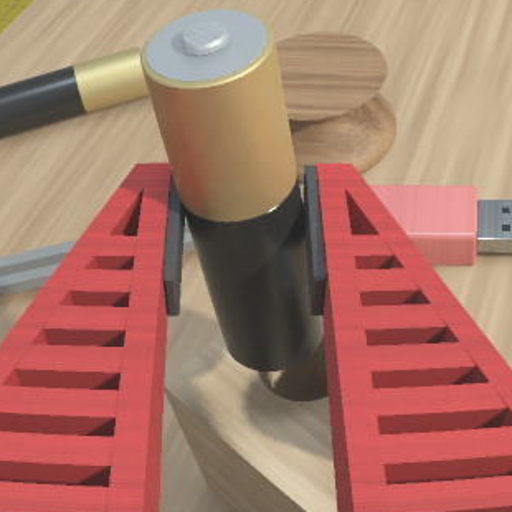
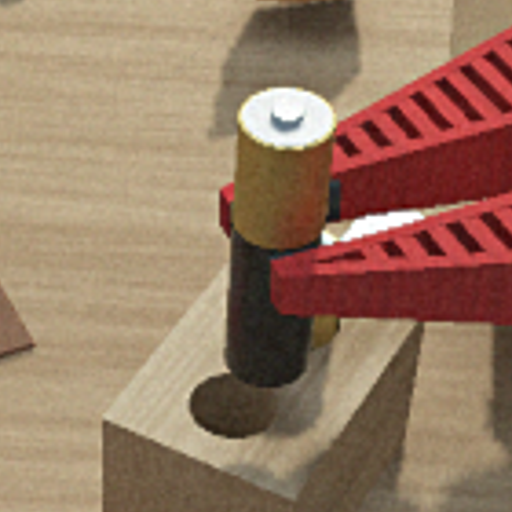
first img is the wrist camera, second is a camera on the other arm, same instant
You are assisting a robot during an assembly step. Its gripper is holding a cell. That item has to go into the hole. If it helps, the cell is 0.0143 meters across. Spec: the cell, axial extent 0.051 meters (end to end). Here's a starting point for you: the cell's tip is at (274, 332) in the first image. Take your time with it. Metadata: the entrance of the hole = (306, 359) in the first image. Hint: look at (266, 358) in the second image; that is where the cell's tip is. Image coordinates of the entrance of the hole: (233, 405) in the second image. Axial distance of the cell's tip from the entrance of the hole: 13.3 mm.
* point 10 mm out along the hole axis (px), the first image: (298, 321)
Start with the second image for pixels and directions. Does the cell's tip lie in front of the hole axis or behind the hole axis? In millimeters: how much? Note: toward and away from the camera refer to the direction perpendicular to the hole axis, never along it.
in front, 1.4 mm
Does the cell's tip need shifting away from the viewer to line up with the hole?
yes
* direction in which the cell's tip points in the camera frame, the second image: [0.00, 0.66, 0.76]
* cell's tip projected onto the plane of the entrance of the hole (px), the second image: (261, 413)
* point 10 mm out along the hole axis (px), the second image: (236, 364)
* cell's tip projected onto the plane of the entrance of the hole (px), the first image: (287, 382)
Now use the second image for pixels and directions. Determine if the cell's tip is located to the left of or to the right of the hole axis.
right
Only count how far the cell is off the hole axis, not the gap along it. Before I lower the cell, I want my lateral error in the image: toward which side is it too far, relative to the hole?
The right.
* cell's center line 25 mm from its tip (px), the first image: (244, 210)
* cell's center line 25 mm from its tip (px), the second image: (276, 245)
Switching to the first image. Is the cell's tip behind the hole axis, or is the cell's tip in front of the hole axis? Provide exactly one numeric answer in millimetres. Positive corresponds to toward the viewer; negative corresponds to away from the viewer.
3.5
